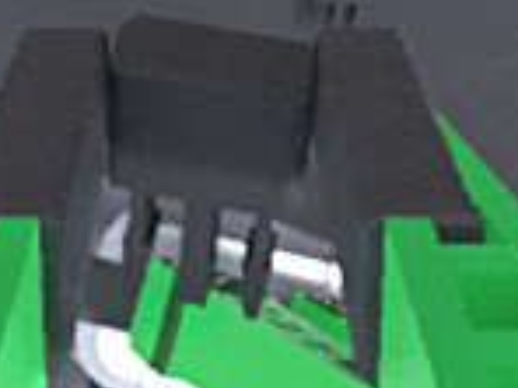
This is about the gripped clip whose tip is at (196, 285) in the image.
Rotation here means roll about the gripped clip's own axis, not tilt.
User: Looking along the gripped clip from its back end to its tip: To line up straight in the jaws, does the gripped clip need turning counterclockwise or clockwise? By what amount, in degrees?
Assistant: 11° counterclockwise
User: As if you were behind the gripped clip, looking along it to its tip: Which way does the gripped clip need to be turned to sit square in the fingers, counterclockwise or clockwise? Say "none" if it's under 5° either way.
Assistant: counterclockwise
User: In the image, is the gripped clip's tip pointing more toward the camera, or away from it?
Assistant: away
